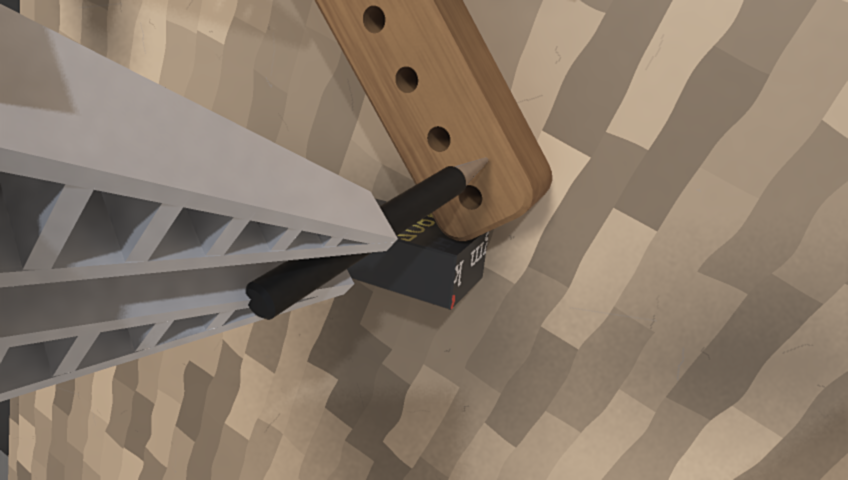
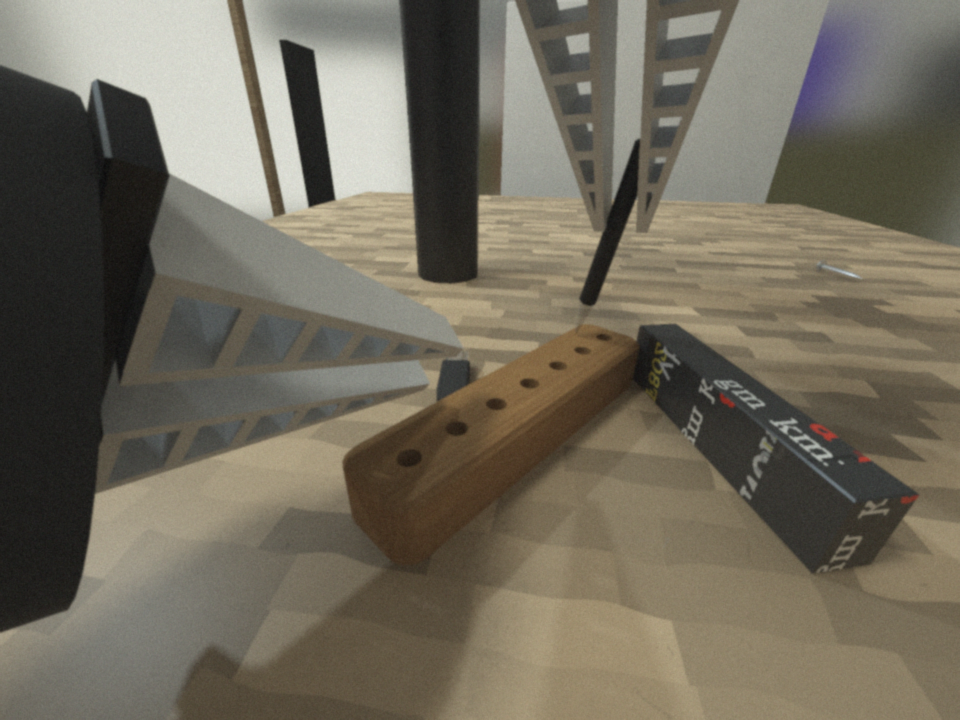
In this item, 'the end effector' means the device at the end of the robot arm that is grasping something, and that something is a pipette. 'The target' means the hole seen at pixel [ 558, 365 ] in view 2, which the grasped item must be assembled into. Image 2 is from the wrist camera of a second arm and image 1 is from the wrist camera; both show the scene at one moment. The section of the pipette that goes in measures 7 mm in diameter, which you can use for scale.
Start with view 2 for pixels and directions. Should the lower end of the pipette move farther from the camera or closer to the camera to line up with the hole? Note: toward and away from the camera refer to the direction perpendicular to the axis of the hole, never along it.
Closer
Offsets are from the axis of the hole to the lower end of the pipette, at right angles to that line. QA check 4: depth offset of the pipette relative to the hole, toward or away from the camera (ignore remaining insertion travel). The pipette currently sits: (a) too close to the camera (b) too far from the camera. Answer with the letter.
b
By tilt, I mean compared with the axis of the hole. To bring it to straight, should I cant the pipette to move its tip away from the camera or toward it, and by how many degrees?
Tip toward the camera, 4.9°
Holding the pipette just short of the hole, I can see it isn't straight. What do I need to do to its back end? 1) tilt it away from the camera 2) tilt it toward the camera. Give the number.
1
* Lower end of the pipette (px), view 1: (486,159)
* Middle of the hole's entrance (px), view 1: (406,79)
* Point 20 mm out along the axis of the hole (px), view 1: (373,87)
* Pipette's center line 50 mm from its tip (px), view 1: (380,226)
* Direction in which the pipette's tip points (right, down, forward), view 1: [0.58, -0.41, 0.70]
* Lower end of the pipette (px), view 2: (576,332)
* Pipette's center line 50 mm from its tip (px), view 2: (611,236)
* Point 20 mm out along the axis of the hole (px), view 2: (562,323)
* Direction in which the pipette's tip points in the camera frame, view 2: [-0.17, 0.81, 0.57]
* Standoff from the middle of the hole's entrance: 2 mm
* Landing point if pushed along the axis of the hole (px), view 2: (575,335)
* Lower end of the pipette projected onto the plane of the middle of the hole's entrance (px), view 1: (488,158)
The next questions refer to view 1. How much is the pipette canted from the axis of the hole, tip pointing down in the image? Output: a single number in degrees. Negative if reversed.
-3.2
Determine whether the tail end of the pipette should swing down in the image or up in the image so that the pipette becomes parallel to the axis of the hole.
Up
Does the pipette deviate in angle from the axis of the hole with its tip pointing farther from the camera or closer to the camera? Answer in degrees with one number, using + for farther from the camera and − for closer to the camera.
-11.6
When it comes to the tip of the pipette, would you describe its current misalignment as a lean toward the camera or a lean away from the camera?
Toward
